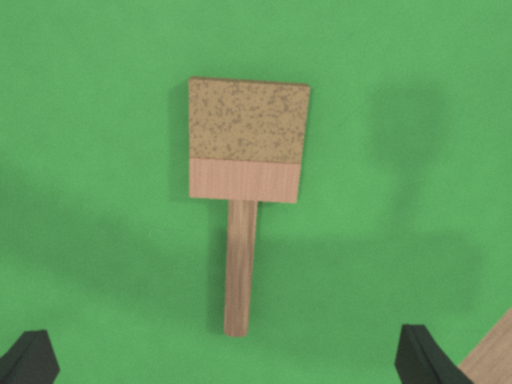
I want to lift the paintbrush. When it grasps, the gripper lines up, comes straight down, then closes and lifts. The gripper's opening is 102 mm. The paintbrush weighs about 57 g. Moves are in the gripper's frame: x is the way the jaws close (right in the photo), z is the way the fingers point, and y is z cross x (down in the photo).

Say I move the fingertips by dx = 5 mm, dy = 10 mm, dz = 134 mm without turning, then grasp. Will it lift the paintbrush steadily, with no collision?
Yes.

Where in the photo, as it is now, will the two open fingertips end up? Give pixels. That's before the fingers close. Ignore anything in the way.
[167, 190] and [329, 187]
